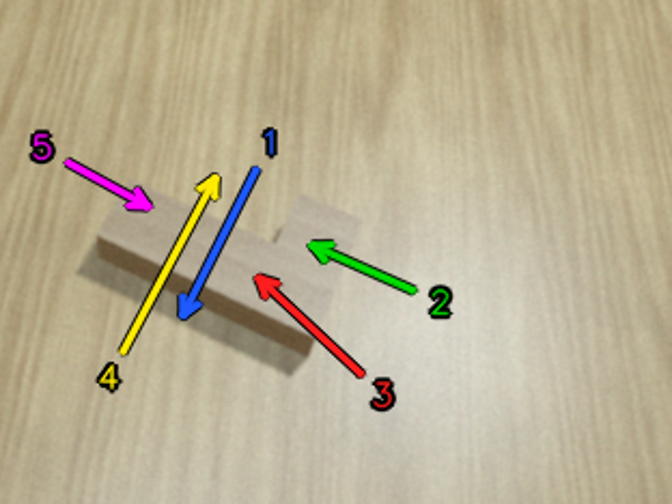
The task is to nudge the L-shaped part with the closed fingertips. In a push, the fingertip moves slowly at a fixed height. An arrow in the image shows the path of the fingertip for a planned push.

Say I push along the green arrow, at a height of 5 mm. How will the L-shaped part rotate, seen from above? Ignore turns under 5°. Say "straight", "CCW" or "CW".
CCW
